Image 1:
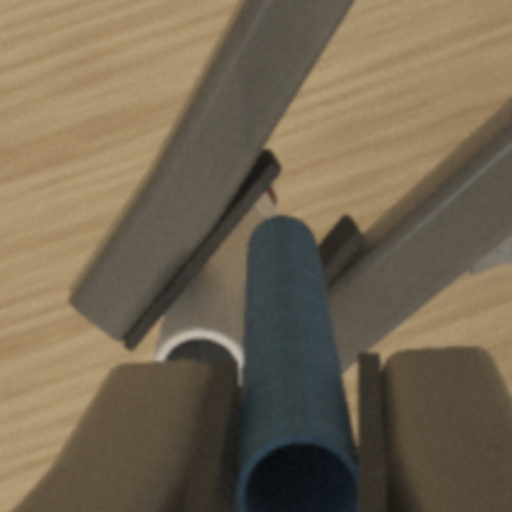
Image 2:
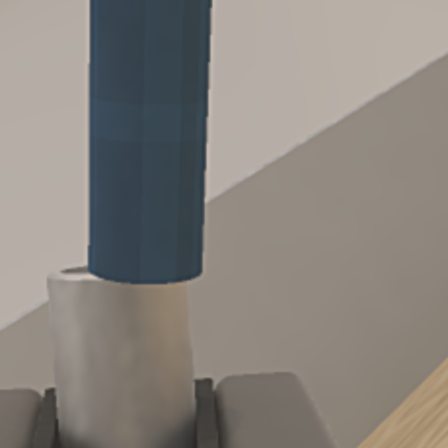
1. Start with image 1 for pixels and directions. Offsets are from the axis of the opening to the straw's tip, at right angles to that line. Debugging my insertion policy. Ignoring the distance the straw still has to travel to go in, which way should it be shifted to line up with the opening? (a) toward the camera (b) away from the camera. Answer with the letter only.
b

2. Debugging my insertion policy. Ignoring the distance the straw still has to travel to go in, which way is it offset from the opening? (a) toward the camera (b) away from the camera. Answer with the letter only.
a

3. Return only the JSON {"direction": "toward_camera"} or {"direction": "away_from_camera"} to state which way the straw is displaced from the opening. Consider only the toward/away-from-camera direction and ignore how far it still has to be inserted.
{"direction": "toward_camera"}

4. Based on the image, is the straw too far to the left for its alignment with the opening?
No

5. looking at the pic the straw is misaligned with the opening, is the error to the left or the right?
to the right

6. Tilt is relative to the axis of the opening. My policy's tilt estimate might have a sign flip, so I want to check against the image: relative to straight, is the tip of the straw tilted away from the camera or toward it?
The tip is tilted away from the camera.

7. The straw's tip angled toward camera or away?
away
